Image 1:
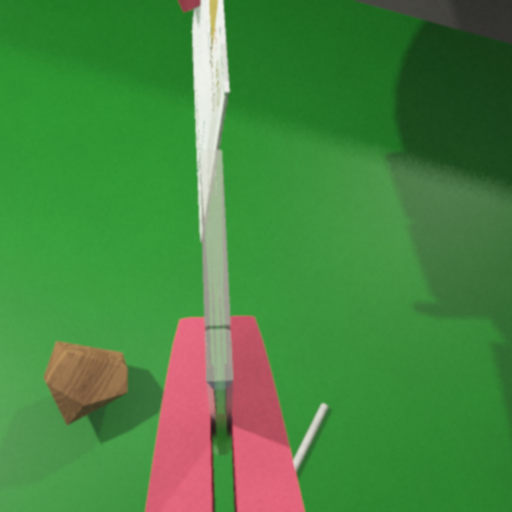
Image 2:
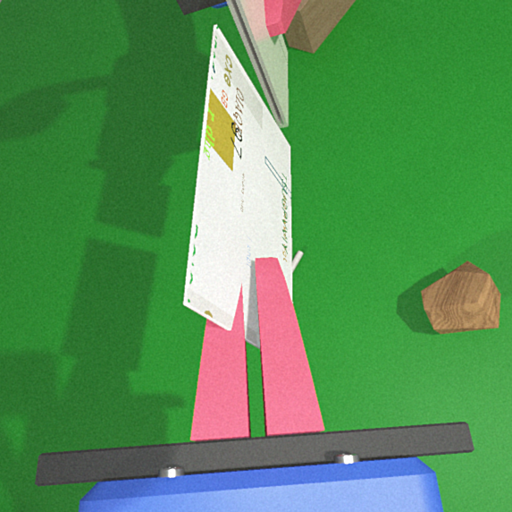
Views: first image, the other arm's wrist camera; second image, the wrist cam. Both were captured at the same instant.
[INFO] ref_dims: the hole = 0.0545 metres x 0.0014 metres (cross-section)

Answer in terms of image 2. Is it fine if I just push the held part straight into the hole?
No. Roll the held part 8° clockwise, as seen from its rear end. Shift the held part 0.001 m to the right and 0.002 m away from the viewer. Then slide it straight in.
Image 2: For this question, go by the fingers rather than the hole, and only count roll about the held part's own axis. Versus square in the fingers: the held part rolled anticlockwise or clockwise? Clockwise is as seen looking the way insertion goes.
anticlockwise
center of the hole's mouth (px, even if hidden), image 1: (214, 237)
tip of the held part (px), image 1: (212, 181)
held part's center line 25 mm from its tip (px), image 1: (208, 103)
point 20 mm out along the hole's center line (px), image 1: (211, 169)
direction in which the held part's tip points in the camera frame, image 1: [0.07, 0.92, -0.38]
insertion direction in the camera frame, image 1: [0.06, 0.91, -0.40]
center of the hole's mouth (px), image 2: (261, 71)
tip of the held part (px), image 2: (257, 94)
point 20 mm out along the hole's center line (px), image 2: (259, 113)
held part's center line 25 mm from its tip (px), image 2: (255, 151)
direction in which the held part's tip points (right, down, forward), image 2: [0.01, -0.89, 0.45]
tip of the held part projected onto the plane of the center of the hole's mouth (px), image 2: (258, 65)
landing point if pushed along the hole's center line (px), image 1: (214, 231)
